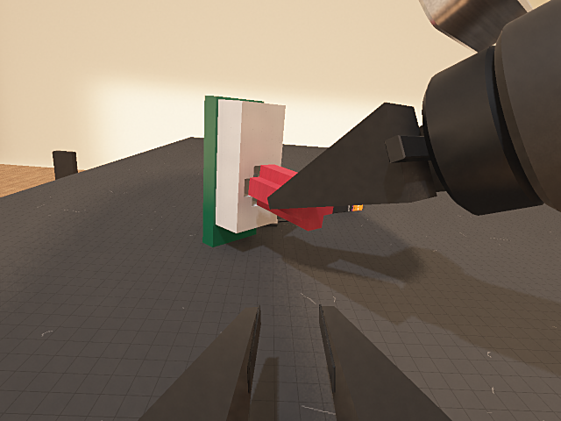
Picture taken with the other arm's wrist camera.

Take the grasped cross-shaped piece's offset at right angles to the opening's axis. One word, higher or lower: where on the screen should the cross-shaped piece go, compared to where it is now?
lower
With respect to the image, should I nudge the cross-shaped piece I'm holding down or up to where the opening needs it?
down
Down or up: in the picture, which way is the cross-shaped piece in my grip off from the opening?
up
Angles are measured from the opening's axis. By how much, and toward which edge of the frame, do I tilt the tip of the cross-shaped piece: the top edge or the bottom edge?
5° toward the bottom edge
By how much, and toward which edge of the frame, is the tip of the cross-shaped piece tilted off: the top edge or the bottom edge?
5° toward the top edge
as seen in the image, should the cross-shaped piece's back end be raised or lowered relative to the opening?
it should be raised.
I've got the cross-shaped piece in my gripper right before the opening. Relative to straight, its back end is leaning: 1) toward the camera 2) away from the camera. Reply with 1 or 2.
1
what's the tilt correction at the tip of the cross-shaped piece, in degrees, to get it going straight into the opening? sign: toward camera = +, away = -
+6°
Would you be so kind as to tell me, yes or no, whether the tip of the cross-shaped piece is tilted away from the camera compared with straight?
Yes
